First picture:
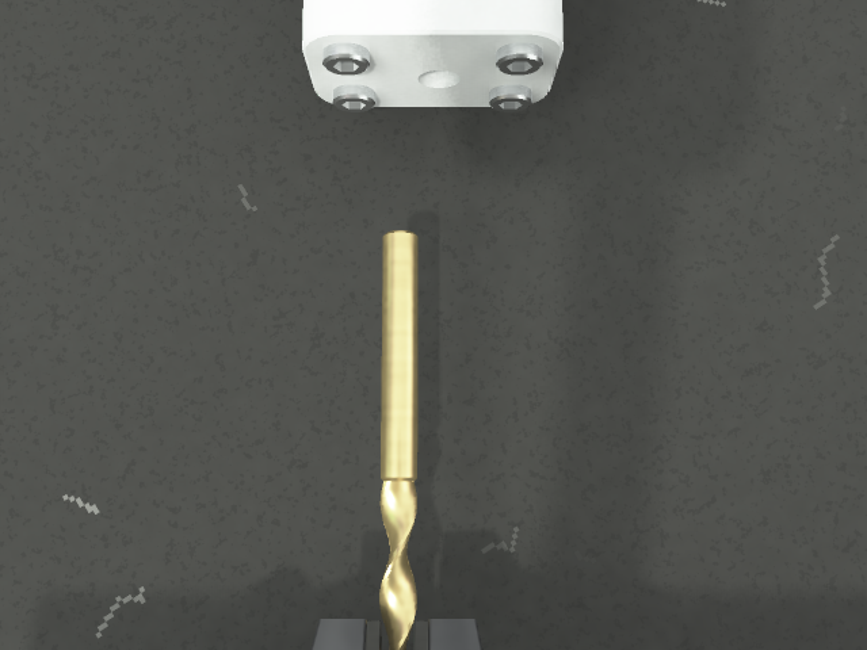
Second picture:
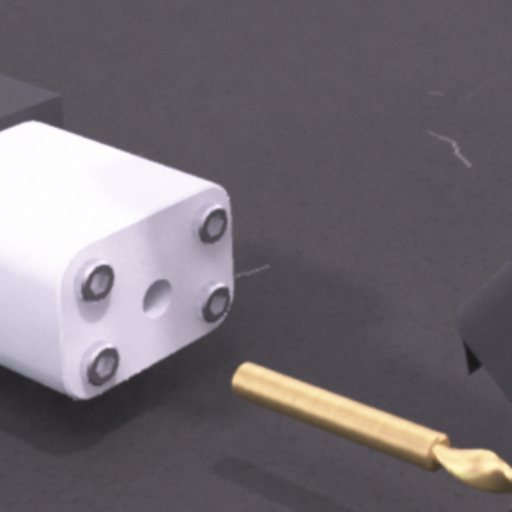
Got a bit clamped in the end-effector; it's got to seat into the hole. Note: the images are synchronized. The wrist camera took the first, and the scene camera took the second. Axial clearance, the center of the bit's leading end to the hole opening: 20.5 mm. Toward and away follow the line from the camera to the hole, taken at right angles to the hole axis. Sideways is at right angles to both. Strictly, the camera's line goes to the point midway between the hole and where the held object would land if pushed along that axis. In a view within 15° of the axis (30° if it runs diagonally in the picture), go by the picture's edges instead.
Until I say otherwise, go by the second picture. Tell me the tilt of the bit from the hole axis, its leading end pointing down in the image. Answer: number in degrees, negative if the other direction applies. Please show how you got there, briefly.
Leading end at [241, 379]
30 mm back along its center line: [423, 447]
If it were straight, that would be at [423, 456]
The difference has a component of 8.0 px up in the image
At about 8.41 px/mm, that's 8.0 / 8.41 = 1.0 mm
Its back end leans asin(1.0 / 30) = 2° that way, so its leading end points down in the image
=> 2
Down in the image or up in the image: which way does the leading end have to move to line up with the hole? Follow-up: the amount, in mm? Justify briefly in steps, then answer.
Leading end at [241, 379], hole at [157, 298]
Gap along the axis ≈ 20.5 mm
Pushed straight in, it lands at [131, 332]
Its miss has a component of 41.1 px down in the image
Scale that way ≈ 7.41 px/mm
Offset = 41.1 / 7.41 = 5.5 mm
=> 5.5 mm up
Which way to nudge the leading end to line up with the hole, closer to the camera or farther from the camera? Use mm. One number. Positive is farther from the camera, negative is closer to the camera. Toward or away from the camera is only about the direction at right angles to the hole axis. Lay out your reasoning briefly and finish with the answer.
The second picture: leading end at [241, 379], hole at [157, 298]
The first picture: leading end at [400, 233], hole at [439, 79]
Let g be the gap along the axis, d the offset away from the second picture's camera, and s the offset downward in the second picture
s ≈ 5.5 mm
In the second picture it looks 14.2 mm out along the axis: 0.77 g + 0.64 d - 0.01 s = 14.2
In the first picture it looks -5.2 mm across the axis (right is positive): 0.77 d - 0.63 s = -5.2
Solving: g = 20.4 mm, d = -2.3 mm
=> 2.3
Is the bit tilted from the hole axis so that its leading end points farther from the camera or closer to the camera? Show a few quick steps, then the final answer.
If it were straight, the bit would be seen about 53° from end-on
It's seen about 52° from end-on
Its back end leans 53 - 52 = 1° closer to the camera, so its leading end points farther from the camera
=> farther
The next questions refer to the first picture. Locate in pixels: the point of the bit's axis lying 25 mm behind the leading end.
[399, 421]
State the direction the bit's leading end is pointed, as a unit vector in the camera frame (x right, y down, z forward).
[0.00, -0.98, 0.19]
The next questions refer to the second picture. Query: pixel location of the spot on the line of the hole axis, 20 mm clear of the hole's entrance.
[265, 342]
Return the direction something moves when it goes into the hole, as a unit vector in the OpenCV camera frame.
[-0.82, -0.22, 0.52]
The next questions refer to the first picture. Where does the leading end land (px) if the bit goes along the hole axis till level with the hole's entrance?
[401, 88]
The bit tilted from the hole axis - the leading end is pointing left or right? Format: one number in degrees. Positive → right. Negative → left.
0
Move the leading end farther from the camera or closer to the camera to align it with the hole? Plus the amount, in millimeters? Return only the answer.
3.0 mm closer
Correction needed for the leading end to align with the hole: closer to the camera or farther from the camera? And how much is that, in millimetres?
3.0 mm closer
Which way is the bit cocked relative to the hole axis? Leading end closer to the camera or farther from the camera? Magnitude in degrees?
2 degrees farther
